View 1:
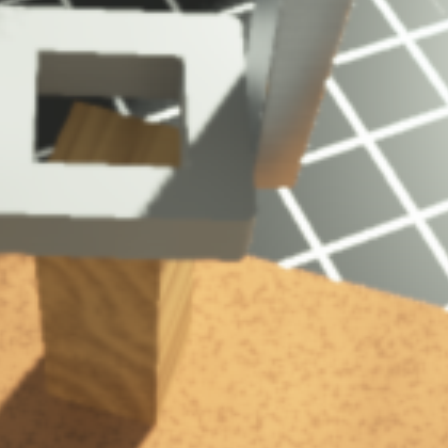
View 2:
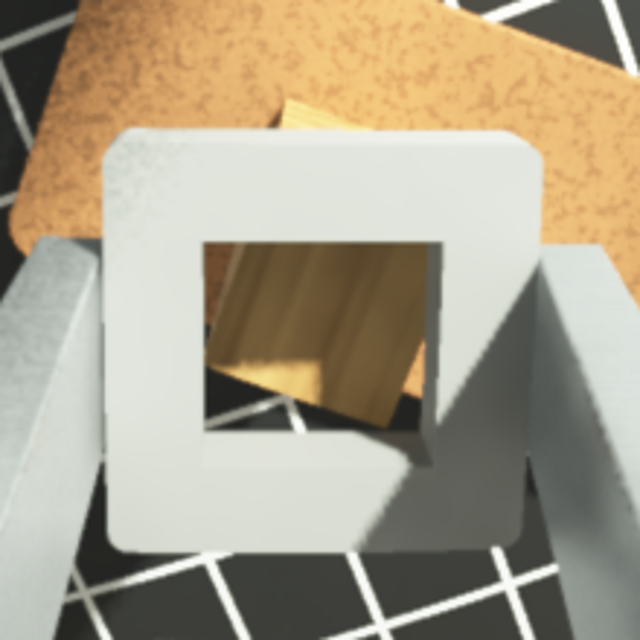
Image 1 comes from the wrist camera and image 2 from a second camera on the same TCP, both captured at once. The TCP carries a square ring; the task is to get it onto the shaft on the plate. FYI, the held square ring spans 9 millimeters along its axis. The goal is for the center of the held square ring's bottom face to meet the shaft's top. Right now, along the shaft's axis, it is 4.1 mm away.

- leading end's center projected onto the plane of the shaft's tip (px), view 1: [107, 170]
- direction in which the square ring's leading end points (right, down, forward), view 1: [-0.06, 0.67, 0.74]
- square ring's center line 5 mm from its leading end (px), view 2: [318, 345]
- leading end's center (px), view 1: [107, 151]

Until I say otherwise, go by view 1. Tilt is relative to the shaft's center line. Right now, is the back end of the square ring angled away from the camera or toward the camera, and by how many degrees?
Away from the camera, 2 degrees

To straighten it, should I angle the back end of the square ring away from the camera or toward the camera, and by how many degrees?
Toward the camera, 2 degrees
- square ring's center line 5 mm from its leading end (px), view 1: [109, 125]
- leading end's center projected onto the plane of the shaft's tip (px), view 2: [315, 315]
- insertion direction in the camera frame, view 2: [0.06, -0.13, 0.99]
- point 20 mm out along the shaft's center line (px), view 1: [114, 67]
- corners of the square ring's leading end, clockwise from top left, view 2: [111, 127], [521, 130], [501, 509], [116, 511]
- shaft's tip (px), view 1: [116, 167]
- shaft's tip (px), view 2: [329, 309]

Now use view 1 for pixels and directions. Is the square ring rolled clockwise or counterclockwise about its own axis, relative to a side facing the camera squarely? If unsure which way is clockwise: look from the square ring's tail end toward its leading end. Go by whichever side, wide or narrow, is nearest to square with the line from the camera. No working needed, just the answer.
counterclockwise

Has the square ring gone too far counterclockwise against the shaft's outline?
Yes

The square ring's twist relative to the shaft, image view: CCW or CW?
CCW
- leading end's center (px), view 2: [314, 329]
